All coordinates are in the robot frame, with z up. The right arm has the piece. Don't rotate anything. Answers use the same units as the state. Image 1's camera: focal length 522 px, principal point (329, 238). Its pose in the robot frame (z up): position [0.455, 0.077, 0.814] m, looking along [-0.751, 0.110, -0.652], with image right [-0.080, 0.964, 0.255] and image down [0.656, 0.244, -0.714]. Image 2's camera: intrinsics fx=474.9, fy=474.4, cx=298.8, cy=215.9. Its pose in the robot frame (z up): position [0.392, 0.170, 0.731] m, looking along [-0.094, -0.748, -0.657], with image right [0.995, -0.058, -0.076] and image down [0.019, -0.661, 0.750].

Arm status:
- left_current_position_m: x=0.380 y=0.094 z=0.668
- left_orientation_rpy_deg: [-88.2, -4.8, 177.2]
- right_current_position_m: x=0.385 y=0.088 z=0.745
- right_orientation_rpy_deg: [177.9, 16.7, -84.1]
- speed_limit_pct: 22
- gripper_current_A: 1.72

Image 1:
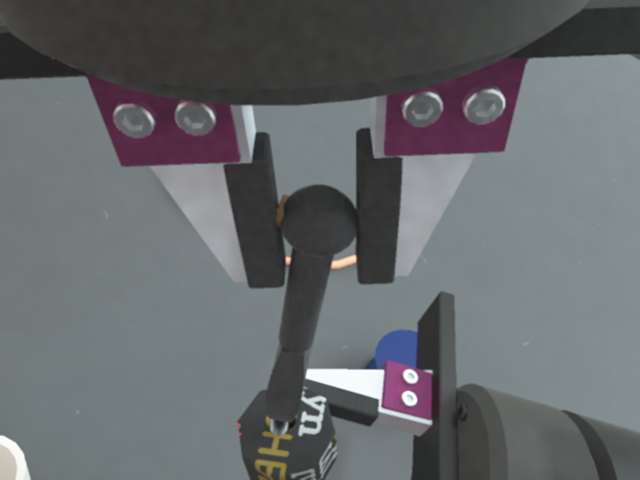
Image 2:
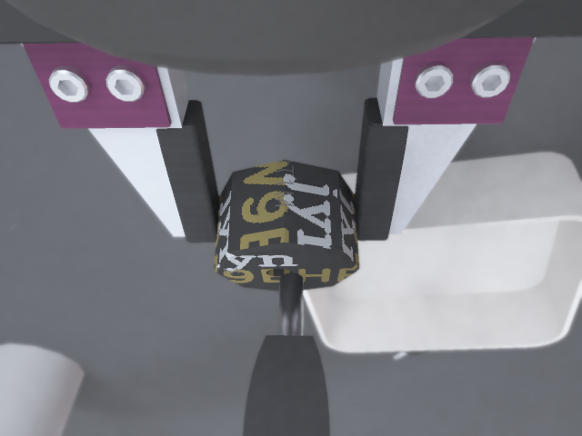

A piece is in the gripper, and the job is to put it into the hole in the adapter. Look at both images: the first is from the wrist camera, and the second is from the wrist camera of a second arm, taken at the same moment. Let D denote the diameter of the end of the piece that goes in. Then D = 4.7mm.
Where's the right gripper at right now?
x=0.385 y=0.088 z=0.745
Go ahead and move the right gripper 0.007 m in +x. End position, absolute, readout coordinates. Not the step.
x=0.392 y=0.088 z=0.745
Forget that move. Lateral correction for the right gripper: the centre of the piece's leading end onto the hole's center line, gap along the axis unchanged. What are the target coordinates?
x=0.383 y=0.090 z=0.746
